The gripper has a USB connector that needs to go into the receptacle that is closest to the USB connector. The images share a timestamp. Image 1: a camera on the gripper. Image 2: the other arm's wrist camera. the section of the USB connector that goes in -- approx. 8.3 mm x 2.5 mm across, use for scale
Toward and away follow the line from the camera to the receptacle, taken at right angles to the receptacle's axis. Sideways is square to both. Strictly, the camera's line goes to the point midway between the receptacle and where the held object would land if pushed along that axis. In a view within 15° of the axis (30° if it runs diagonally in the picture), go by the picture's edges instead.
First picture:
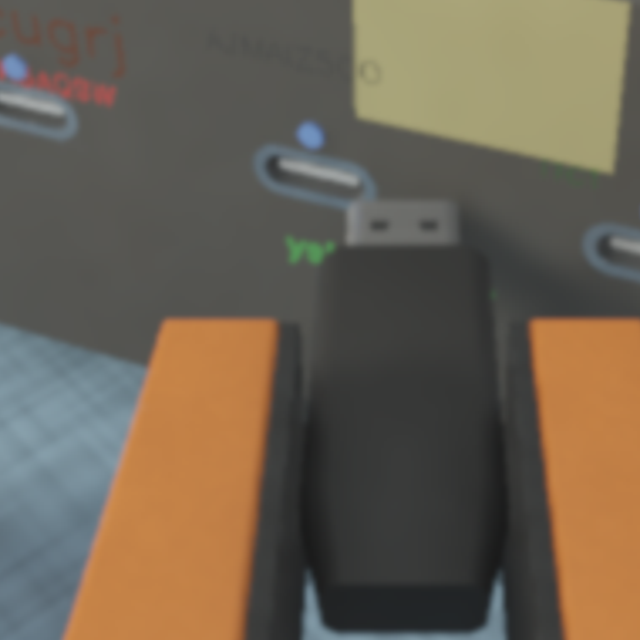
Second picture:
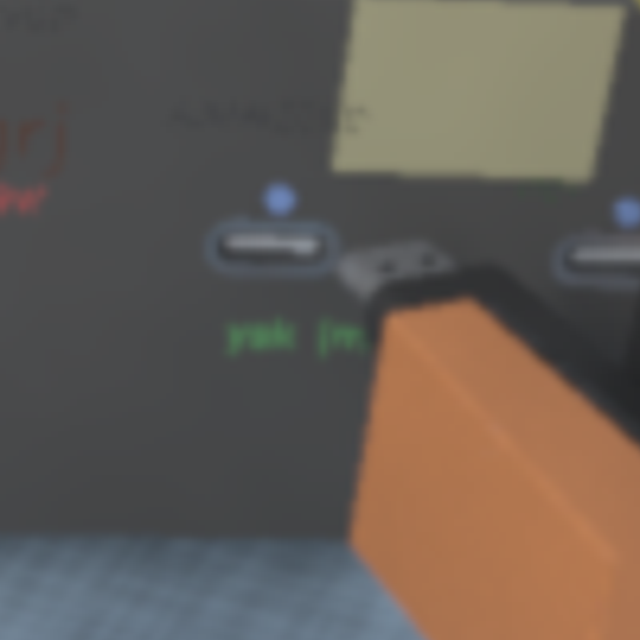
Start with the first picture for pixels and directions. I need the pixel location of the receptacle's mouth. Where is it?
[314, 177]

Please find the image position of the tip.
[404, 210]

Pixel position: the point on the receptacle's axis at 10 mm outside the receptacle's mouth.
[257, 255]

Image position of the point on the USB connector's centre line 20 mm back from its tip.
[404, 412]

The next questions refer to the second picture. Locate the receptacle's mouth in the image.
[273, 248]

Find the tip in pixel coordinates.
[383, 259]

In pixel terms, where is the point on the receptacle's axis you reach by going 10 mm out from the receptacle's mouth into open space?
[291, 312]

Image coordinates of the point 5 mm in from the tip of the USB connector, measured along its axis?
[417, 290]

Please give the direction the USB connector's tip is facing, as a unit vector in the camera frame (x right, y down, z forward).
[-0.44, -0.53, 0.72]

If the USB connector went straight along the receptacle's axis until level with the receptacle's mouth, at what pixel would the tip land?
[379, 249]

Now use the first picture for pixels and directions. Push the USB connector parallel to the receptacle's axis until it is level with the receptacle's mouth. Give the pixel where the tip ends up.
[411, 198]

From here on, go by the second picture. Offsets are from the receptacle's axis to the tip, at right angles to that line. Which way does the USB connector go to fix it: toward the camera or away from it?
Toward the camera, 3 mm.

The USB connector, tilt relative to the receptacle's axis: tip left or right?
Left

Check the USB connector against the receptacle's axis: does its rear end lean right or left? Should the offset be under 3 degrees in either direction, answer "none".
Right

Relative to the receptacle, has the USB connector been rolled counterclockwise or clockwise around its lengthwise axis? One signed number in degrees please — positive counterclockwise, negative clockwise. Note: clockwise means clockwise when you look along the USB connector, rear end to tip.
0

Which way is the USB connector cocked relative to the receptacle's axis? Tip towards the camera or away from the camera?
Towards

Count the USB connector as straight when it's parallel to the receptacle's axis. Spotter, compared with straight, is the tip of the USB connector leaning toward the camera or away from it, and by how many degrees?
Toward the camera, 9°
